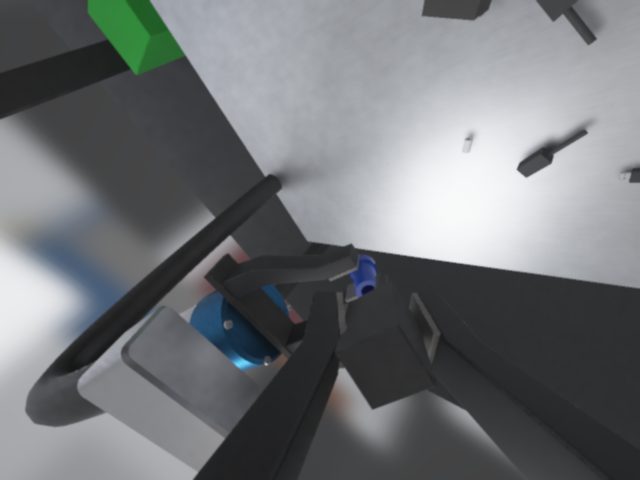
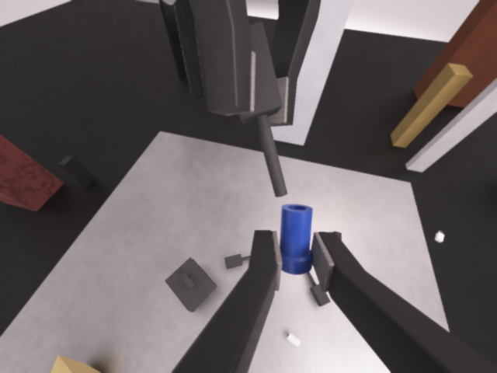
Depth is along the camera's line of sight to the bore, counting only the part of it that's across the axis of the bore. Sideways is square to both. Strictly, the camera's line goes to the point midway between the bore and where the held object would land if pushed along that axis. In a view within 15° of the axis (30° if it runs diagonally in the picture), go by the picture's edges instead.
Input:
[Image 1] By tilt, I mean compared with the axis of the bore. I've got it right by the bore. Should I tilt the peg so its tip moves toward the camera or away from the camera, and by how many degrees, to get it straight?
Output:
Tip toward the camera, 16°
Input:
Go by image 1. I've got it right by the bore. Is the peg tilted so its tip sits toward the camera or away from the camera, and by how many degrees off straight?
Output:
Tip away from the camera, 16°
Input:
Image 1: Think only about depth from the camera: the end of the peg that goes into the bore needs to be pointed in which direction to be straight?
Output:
Toward the camera
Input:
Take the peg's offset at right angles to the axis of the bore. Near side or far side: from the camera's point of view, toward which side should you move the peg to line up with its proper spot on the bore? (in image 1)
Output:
Far side
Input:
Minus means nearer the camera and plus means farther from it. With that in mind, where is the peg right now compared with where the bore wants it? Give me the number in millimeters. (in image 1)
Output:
-7.0 mm
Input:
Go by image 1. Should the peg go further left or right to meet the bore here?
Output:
left
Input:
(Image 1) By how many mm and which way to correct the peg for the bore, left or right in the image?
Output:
7.3 mm left
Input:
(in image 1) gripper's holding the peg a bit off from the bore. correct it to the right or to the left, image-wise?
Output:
to the left
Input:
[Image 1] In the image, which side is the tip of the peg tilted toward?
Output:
Right
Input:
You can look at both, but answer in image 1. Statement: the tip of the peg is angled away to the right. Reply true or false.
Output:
true
